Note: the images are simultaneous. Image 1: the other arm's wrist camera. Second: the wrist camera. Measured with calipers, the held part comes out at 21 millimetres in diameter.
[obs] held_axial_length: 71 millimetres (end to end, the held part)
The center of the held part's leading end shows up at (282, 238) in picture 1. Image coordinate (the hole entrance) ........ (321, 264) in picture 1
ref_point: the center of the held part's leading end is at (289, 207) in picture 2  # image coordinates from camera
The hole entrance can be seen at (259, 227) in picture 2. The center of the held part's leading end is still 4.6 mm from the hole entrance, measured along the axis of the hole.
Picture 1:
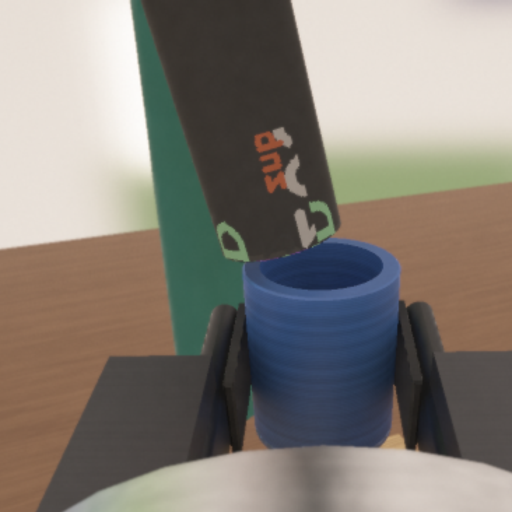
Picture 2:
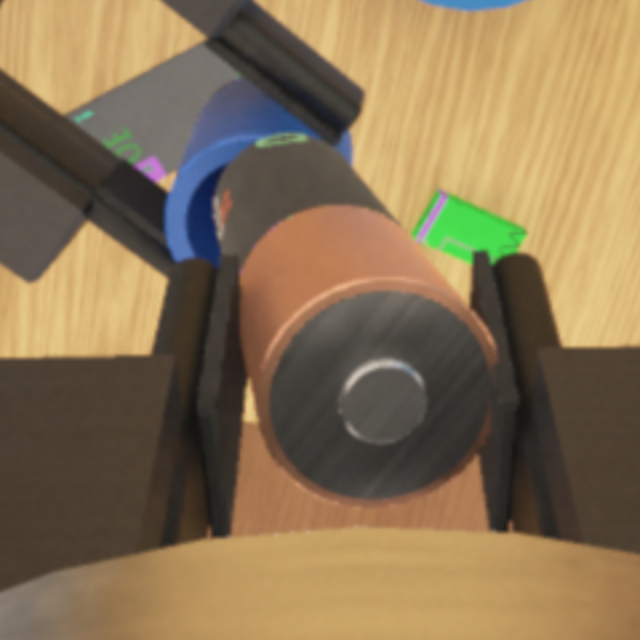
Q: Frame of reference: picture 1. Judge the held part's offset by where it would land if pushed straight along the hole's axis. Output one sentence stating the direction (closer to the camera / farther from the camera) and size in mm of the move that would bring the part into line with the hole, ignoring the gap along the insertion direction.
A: Move it 0.8 mm closer to the camera.

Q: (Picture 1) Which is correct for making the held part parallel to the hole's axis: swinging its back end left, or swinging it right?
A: Right

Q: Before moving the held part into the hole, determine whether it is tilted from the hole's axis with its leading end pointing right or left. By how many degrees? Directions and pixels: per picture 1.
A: 12.4° right

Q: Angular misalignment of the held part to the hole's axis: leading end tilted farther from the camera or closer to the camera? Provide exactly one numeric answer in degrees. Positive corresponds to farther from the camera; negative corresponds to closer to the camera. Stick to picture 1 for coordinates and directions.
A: -2.2

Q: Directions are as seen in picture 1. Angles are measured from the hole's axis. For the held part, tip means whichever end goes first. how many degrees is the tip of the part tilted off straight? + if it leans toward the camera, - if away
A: +2.2°

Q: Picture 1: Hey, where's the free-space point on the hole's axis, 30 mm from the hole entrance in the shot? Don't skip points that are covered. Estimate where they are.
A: (319, 78)

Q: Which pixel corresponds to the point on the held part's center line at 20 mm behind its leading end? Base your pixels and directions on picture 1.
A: (249, 119)

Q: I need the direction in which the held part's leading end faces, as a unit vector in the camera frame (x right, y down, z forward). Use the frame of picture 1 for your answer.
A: [0.23, 0.86, 0.45]

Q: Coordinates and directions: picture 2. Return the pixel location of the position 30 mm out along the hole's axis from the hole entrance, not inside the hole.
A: (243, 323)

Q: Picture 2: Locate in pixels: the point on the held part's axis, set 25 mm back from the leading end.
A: (312, 255)

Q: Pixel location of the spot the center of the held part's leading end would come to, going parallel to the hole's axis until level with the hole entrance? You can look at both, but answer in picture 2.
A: (290, 195)

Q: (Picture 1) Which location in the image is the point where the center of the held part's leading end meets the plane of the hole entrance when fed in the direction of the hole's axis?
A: (283, 263)

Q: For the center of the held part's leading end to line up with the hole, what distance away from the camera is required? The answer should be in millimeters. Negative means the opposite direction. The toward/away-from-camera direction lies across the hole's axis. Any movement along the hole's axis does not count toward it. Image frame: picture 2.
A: +5.6

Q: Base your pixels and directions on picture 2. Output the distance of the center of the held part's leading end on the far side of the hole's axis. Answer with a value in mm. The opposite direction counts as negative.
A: -5.6
